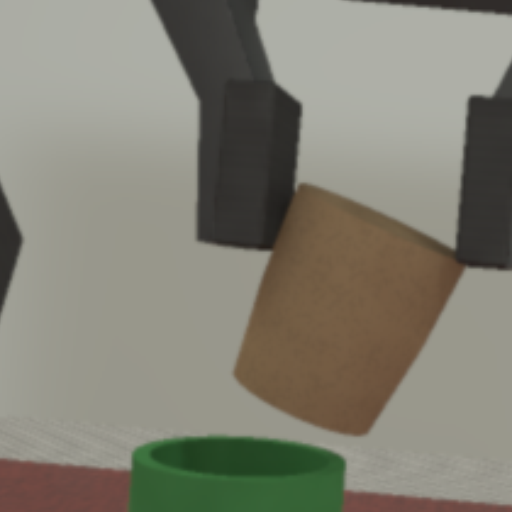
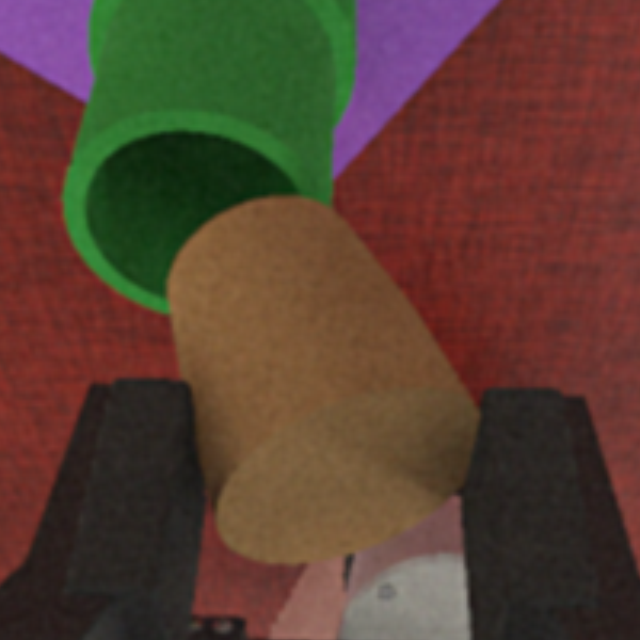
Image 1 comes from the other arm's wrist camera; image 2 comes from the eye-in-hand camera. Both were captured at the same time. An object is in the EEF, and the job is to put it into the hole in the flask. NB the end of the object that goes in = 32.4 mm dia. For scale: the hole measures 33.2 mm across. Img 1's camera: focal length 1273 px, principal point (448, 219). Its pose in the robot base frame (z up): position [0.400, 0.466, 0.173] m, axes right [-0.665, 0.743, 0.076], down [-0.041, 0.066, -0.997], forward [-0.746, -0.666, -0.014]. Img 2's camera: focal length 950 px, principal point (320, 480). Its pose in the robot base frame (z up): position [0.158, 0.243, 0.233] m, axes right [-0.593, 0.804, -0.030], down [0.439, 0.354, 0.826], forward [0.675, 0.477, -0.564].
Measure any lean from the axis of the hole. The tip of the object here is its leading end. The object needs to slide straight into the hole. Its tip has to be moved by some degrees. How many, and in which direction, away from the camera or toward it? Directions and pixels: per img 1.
5 degrees, toward the camera.
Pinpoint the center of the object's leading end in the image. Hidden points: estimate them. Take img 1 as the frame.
(301, 400)
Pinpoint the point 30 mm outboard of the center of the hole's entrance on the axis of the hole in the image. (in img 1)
(252, 295)
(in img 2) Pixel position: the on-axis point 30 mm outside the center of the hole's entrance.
(174, 382)
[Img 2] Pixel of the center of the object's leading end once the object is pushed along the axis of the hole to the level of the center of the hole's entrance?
(268, 223)
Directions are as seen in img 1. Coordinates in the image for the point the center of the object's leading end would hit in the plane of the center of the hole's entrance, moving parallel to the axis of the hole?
(297, 461)
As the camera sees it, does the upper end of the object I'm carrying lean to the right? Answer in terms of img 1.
Yes
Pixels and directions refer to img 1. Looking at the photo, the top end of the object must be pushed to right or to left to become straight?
left
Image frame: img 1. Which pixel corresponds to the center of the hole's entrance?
(240, 456)
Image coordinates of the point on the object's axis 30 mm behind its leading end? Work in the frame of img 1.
(369, 254)
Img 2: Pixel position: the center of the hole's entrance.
(198, 227)
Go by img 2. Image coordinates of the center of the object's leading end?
(263, 277)
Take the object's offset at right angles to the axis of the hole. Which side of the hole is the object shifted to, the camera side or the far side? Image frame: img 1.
The camera side, 1.4 mm.
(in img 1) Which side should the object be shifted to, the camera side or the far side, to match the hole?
The far side, 1.4 mm.
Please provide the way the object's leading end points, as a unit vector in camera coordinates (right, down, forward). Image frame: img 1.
[-0.42, 0.90, 0.06]
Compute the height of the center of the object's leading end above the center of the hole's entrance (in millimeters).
11.3 mm
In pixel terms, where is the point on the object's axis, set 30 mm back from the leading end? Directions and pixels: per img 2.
(335, 441)
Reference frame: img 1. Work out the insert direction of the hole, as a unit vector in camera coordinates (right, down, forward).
[-0.08, 1.00, 0.01]
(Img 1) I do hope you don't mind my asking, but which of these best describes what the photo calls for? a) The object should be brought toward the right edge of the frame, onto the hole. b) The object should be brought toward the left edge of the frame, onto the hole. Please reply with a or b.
b
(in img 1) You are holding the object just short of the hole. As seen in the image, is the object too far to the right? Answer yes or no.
Yes
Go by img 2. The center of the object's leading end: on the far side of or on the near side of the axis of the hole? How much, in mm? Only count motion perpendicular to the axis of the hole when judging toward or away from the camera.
Near side, 2.7 mm
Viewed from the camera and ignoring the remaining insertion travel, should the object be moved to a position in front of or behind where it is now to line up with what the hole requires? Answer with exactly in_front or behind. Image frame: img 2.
behind
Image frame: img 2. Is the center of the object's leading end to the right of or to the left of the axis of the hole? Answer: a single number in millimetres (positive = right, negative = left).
10.2
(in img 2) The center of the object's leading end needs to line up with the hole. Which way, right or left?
Left
